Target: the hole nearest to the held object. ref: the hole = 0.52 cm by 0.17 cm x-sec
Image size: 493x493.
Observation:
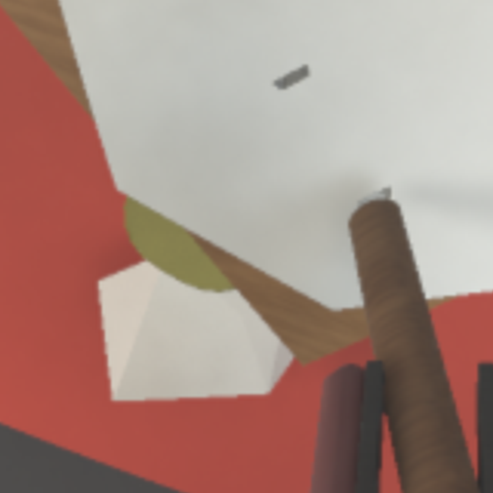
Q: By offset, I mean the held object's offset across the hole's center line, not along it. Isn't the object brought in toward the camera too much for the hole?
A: Yes
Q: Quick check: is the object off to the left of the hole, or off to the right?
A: It's off to the left.
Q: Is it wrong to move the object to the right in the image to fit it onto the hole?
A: No
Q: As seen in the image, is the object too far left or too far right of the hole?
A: Too far left
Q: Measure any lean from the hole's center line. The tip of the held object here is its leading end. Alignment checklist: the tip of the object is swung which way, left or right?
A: left
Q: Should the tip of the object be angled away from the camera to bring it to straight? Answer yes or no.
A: no
